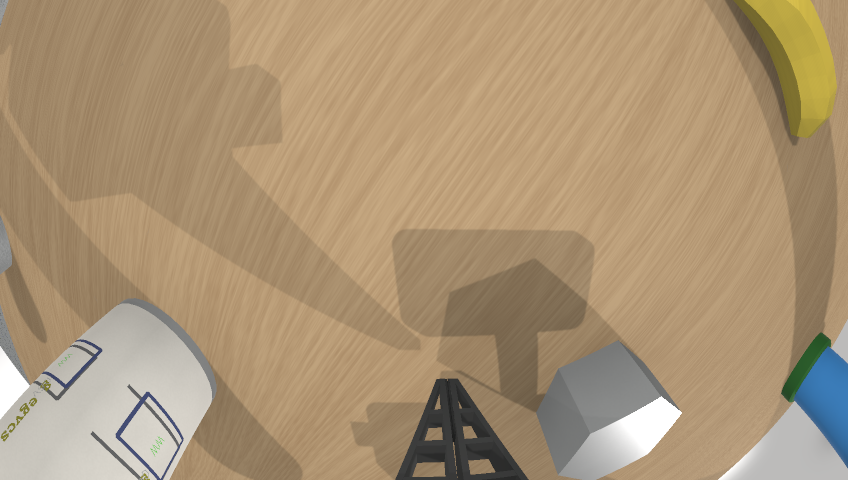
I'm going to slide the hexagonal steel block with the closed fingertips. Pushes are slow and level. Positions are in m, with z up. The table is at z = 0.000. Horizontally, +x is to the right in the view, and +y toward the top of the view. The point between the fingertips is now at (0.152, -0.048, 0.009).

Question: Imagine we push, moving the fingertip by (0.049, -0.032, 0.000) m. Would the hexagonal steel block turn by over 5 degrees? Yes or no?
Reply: Yes

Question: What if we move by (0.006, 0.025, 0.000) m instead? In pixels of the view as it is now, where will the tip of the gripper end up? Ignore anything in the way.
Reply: (470, 323)
